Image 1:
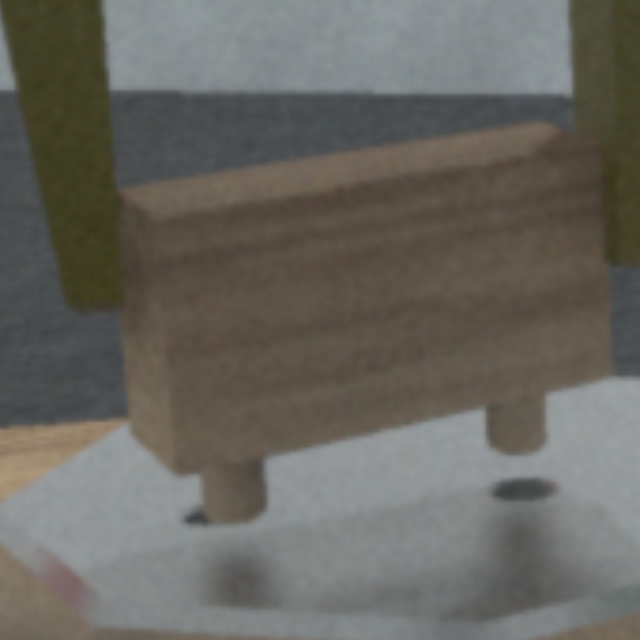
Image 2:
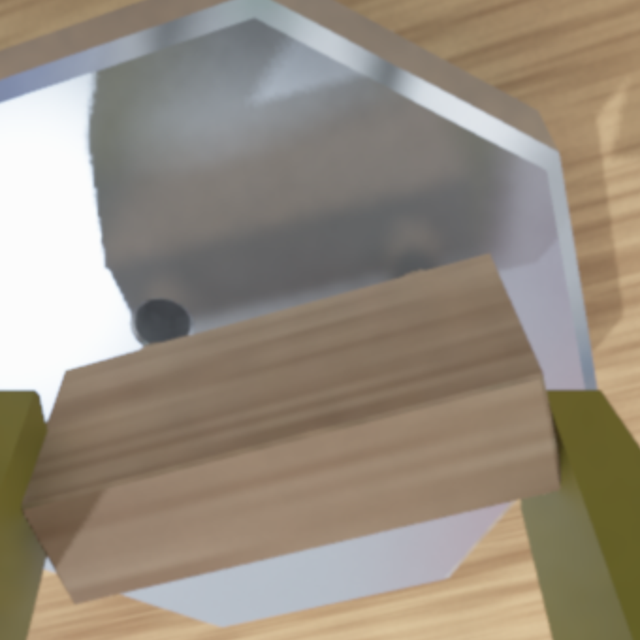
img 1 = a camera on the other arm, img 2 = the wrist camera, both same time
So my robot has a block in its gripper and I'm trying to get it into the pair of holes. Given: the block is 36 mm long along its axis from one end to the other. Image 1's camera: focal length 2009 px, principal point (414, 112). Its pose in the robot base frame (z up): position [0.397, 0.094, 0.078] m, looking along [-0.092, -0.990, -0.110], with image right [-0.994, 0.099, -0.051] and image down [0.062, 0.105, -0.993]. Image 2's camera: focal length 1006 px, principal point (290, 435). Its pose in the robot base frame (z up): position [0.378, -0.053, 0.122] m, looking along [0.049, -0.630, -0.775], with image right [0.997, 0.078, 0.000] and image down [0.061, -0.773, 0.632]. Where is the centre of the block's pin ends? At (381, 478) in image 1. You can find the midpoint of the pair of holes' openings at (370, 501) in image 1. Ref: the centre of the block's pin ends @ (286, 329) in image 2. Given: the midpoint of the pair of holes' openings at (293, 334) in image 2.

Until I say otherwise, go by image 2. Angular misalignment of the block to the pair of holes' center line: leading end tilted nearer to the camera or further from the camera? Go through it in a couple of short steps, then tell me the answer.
Leading end at (286, 329)
30 mm back along its center line: (290, 464)
If it were straight, that would be at (285, 485)
The difference has a component of 20.3 px nearer to the camera
At about 7.15 px/mm, that's 20.3 / 7.15 = 2.8 mm
Its tail end leans asin(2.8 / 30) = 5° that way, so its leading end points further from the camera
Answer: further
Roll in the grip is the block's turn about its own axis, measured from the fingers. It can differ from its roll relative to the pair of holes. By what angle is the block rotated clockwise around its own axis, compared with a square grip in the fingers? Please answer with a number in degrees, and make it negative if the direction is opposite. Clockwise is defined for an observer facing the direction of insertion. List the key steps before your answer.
Across its leading end, its midline runs from (135, 370) to (444, 286)
Square in the fingers, that would run from (124, 330) to (447, 328)
So it's rolled about 16° anticlockwise
Answer: -16
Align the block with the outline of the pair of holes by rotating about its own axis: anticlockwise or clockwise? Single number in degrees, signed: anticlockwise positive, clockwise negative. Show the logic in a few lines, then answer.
Across its leading end, its midline runs from (135, 370) to (444, 286)
Matched to the pair of holes, that would run from (123, 319) to (445, 339)
So it's rolled about 21° anticlockwise
Answer: -21
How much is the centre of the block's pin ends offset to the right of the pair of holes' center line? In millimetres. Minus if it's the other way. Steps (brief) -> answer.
Leading end at (286, 329), pair of holes at (293, 334)
Gap along the axis ≈ 3.4 mm
Pushed straight in, it lands at (286, 315)
Its miss has a component of 6.8 px to the left
Scale that way ≈ 7.55 px/mm
Offset = 6.8 / 7.55 = 0.9 mm
Answer: -0.9
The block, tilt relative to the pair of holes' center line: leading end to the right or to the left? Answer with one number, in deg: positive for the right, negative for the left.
-1
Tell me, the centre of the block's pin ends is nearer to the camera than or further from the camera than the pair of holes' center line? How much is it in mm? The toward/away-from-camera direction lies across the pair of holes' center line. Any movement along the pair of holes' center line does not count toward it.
nearer, 3.0 mm
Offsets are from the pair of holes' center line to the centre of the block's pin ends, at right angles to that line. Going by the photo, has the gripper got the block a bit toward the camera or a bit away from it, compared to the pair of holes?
A bit toward the camera, 3.0 mm.
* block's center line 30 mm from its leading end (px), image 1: (366, 218)
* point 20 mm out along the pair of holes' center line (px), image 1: (361, 328)
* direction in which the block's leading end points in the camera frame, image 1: [0.05, 0.98, 0.21]
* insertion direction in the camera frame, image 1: [0.05, 0.99, 0.11]
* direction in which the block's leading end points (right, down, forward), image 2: [-0.02, -0.56, 0.83]
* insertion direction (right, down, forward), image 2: [0.00, -0.63, 0.77]
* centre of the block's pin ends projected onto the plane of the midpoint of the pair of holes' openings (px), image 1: (382, 508)
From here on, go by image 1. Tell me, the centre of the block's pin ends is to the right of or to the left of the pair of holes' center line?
right
